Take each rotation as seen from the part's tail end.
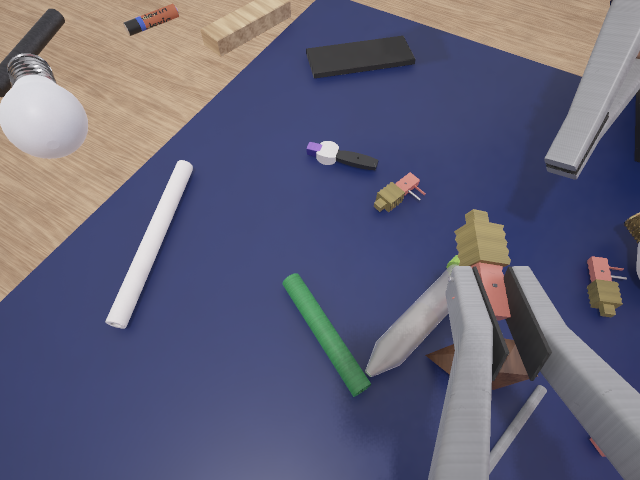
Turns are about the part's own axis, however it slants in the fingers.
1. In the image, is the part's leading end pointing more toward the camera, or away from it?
away

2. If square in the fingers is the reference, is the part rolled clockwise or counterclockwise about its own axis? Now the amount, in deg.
clockwise, 20.9°
